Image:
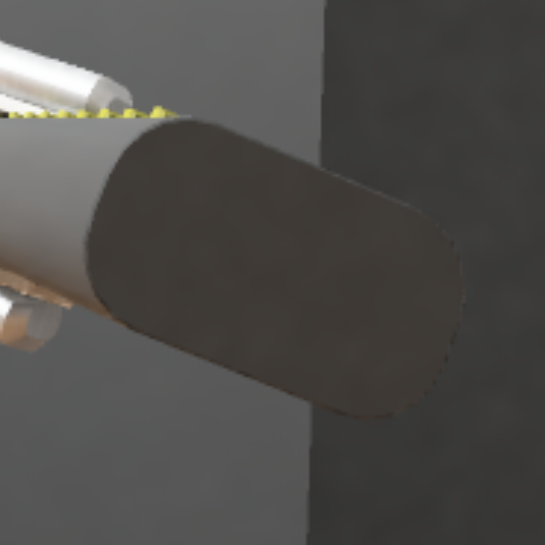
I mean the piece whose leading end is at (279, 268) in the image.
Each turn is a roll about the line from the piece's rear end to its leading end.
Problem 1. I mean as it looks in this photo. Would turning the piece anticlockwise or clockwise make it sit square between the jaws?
anticlockwise
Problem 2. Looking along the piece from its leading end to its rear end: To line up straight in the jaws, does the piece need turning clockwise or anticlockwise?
anticlockwise
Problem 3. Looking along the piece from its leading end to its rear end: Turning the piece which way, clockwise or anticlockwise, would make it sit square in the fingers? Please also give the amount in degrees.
2° anticlockwise
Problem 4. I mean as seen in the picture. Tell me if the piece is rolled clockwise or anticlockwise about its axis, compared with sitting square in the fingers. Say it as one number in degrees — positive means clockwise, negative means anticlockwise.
2
